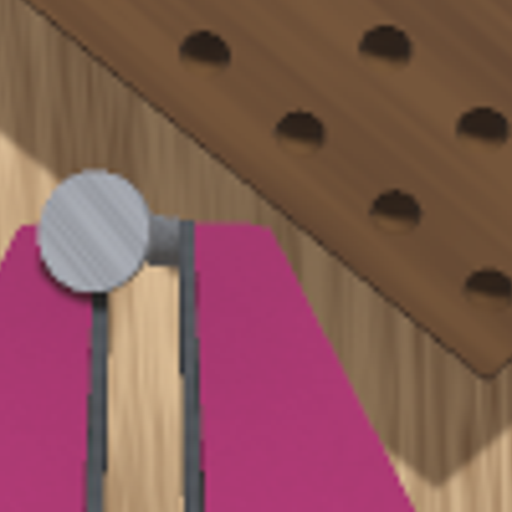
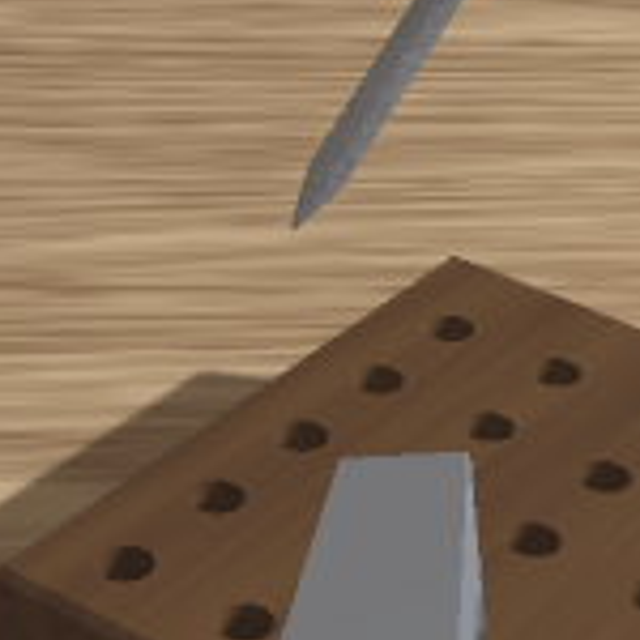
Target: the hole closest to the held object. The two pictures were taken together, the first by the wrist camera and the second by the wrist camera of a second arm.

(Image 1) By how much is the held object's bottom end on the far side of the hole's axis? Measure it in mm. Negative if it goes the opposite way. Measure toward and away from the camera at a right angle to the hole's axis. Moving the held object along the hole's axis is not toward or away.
2.1
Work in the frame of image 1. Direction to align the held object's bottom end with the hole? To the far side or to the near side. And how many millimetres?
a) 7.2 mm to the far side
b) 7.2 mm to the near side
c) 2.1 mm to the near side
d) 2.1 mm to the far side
c
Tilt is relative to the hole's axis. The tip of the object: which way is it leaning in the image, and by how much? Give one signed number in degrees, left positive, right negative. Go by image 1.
-17°
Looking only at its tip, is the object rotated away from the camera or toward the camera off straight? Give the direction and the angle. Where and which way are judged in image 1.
Away from the camera, 29°
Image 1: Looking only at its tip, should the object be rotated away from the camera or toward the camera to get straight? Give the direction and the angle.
Toward the camera, 29°
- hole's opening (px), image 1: (300, 134)
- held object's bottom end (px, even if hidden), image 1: (273, 256)
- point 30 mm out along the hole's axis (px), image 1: (279, 276)
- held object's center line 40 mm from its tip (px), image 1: (115, 234)
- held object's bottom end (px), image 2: (292, 228)
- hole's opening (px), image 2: (300, 435)
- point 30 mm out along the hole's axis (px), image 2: (319, 169)
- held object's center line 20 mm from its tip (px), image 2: (404, 52)
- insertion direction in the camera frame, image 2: [-0.09, 0.88, 0.47]
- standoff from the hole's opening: 23.0 mm
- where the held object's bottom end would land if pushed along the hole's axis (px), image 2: (279, 429)
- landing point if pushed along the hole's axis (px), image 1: (289, 150)
